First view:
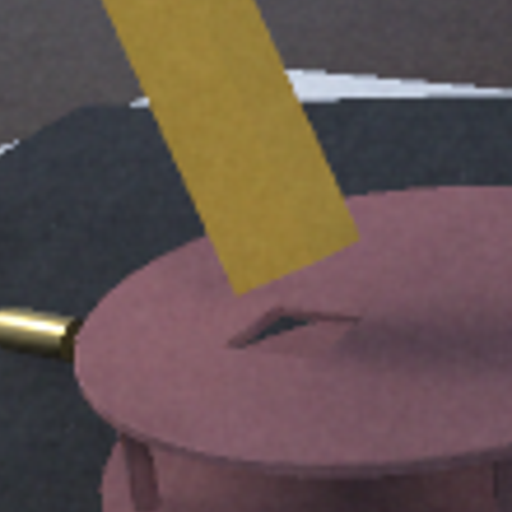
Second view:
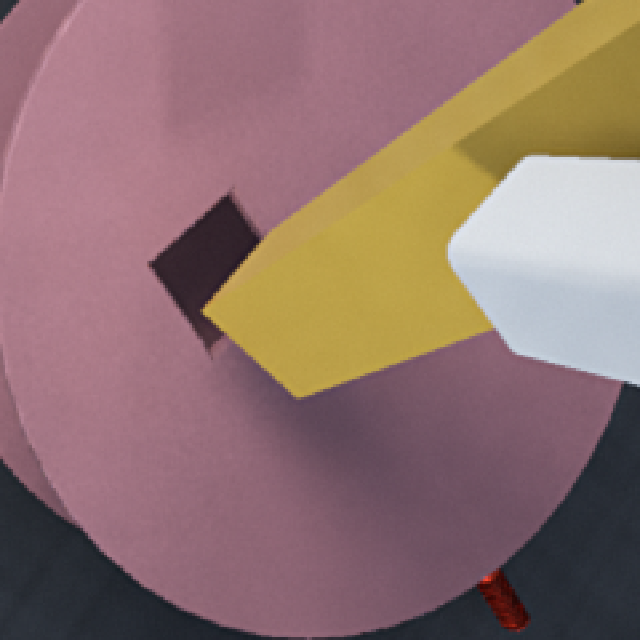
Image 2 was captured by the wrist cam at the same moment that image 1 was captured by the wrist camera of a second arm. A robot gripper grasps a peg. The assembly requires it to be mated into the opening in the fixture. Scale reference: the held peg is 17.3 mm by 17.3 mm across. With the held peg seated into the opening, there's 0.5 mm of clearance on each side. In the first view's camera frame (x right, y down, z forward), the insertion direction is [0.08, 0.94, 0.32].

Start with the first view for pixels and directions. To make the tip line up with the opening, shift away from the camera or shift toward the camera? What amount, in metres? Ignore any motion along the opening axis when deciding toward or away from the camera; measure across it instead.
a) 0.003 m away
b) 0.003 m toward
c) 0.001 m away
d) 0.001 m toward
a
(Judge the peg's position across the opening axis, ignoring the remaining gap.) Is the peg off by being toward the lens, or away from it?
Toward the lens, 3 mm.
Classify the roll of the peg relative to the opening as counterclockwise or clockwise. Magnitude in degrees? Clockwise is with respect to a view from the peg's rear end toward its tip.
3.9° counterclockwise
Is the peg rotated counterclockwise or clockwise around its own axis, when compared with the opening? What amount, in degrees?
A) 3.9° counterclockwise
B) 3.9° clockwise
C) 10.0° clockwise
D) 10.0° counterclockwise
A
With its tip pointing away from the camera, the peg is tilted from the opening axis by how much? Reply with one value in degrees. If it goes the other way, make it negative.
-20.0
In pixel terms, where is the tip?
(300, 267)
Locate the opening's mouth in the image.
(295, 329)
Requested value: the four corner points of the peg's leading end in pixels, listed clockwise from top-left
(236, 296), (287, 271), (361, 239), (313, 262)
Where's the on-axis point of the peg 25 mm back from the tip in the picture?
(241, 137)
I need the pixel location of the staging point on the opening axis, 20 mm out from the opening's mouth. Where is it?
(281, 226)
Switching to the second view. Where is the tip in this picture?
(284, 312)
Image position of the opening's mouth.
(224, 272)
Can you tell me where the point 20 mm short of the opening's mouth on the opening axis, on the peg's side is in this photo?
(308, 292)
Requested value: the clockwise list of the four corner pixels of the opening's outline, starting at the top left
(151, 264), (234, 190), (294, 280), (214, 355)
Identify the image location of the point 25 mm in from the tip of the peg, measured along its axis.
(371, 263)
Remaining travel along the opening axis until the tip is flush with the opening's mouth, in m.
0.013 m
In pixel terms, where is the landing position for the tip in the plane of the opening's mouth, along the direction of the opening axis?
(230, 297)
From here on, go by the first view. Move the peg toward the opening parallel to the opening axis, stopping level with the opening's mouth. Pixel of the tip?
(308, 335)
